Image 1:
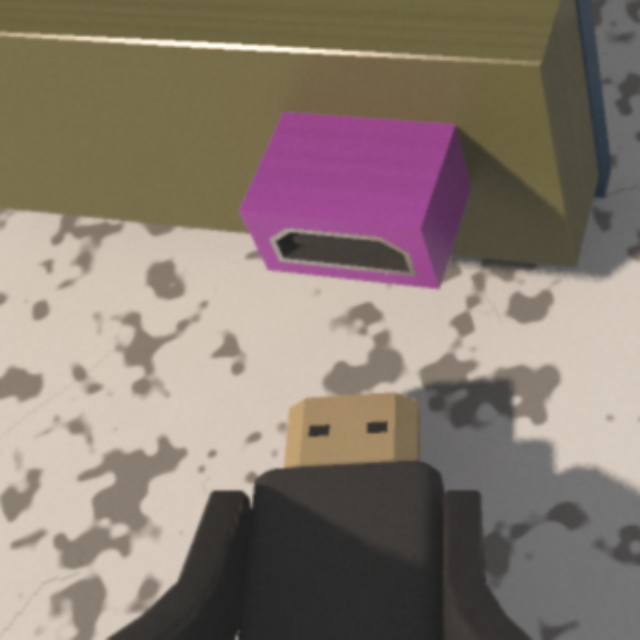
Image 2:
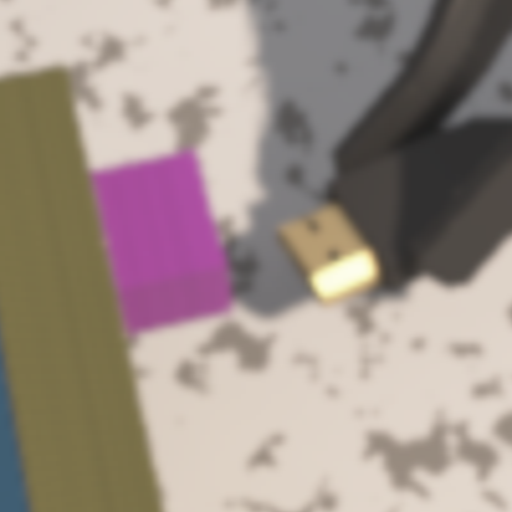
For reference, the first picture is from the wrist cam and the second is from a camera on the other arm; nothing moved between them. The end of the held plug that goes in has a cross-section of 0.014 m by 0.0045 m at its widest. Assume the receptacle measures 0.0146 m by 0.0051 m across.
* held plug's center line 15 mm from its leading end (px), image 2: (393, 220)
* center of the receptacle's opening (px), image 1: (340, 250)
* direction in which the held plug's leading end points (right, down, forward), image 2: [-0.87, 0.40, -0.28]
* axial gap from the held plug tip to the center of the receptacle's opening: 10.5 mm
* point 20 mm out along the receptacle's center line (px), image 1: (277, 416)
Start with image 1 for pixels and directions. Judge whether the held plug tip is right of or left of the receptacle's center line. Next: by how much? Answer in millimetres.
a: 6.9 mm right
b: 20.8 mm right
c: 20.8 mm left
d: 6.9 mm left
a
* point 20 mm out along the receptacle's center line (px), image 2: (363, 197)
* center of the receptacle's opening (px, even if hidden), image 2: (215, 229)
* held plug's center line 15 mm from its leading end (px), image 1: (346, 534)
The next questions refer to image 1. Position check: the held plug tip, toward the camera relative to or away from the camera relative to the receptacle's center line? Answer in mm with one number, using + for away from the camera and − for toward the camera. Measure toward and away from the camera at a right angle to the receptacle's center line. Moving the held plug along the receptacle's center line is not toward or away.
11.8
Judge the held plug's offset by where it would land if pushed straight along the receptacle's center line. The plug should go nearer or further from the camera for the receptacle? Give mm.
Nearer, 11.8 mm.
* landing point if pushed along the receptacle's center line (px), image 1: (380, 324)
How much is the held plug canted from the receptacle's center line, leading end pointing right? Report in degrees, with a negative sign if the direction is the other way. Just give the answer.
-14
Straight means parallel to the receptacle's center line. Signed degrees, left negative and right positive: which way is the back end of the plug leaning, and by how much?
+14°
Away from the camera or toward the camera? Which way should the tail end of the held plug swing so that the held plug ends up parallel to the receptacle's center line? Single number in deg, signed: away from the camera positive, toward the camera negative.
6
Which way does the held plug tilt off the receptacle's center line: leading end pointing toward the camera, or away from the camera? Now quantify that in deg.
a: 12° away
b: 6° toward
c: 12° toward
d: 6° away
d
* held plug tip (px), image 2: (297, 264)
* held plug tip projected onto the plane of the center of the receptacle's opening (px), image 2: (222, 281)
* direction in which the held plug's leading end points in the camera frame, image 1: [0.00, -0.77, 0.64]
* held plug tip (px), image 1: (353, 404)
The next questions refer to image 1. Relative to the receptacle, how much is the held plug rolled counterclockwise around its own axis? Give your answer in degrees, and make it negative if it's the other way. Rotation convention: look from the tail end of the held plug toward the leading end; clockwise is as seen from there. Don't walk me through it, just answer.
-4
